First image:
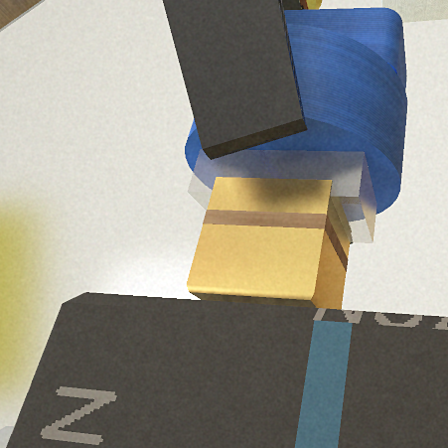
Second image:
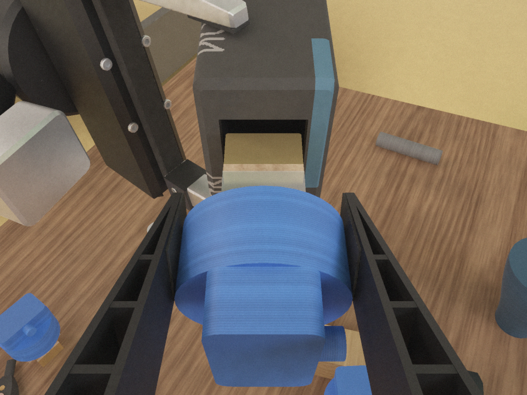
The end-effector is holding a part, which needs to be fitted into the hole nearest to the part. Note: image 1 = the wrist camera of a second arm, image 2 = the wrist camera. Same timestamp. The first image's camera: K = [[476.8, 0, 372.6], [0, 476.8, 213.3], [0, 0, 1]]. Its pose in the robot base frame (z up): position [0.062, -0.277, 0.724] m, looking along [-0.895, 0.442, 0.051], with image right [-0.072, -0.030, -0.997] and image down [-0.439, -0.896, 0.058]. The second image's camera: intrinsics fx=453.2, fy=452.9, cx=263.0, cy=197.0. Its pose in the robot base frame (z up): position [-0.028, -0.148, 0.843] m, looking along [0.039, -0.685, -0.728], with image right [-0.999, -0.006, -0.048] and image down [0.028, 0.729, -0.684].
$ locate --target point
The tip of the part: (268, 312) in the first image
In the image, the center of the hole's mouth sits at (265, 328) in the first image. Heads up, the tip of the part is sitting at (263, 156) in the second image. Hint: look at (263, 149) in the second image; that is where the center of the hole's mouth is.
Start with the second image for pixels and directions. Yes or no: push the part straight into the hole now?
Yes. It's lined up and straight, so slide it straight in.
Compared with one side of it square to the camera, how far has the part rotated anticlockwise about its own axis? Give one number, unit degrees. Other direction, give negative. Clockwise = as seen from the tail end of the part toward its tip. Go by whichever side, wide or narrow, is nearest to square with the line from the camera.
0
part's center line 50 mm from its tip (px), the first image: (311, 96)
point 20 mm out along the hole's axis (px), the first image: (285, 227)
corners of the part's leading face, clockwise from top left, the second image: (227, 133), (299, 133), (295, 177), (231, 177)
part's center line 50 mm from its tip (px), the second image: (263, 309)
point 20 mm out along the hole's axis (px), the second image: (263, 201)
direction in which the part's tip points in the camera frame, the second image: [0.00, -0.81, 0.59]
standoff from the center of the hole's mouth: 2.9 mm
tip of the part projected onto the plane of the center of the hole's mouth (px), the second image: (263, 149)
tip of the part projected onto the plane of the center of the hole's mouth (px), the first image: (265, 328)
